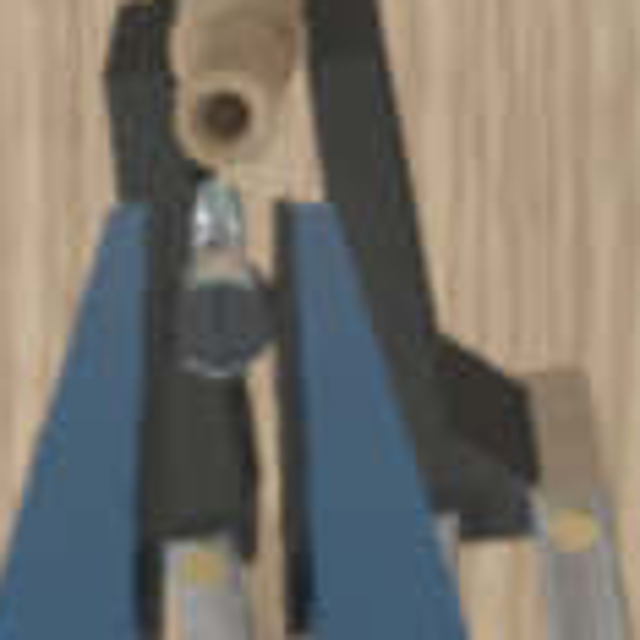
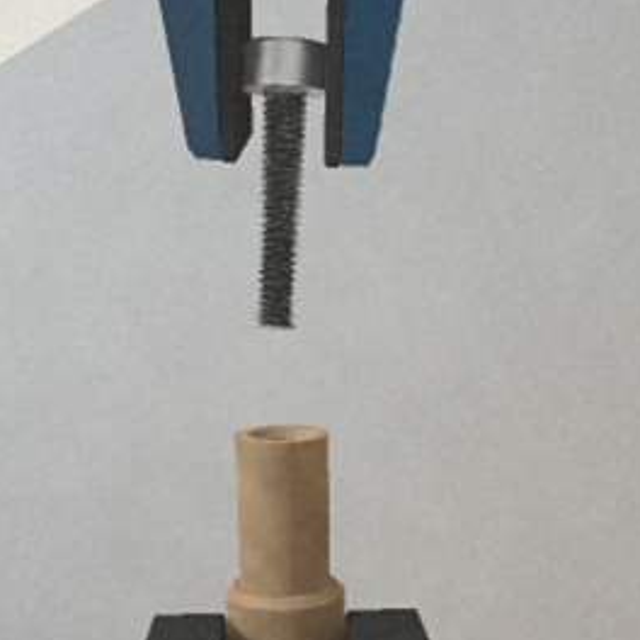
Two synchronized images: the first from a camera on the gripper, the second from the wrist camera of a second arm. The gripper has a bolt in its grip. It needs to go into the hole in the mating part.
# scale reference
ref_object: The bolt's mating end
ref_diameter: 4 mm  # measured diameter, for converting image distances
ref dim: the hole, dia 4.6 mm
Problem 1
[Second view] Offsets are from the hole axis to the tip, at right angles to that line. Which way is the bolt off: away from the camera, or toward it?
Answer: toward
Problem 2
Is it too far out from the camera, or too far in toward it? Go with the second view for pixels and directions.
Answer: Too far in toward the camera, 2.5 mm.
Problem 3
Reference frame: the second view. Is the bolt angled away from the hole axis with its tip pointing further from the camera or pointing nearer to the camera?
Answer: nearer
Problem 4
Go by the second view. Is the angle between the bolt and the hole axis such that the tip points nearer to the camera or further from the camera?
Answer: nearer
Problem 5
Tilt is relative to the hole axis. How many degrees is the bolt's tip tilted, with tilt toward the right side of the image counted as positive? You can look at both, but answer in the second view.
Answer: -4°
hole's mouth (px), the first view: (226, 121)
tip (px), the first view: (219, 202)
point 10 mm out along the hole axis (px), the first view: (219, 173)
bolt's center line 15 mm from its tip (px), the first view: (220, 278)
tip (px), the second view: (274, 328)
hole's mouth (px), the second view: (281, 433)
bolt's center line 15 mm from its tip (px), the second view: (283, 147)
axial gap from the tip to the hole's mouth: 9.8 mm
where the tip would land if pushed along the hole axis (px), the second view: (277, 438)
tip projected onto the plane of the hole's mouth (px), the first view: (226, 149)
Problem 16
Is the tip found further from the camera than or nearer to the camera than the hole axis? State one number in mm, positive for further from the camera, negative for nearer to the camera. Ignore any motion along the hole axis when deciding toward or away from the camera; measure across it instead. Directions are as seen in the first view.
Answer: 2.6
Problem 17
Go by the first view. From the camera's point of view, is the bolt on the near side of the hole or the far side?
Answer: The far side.
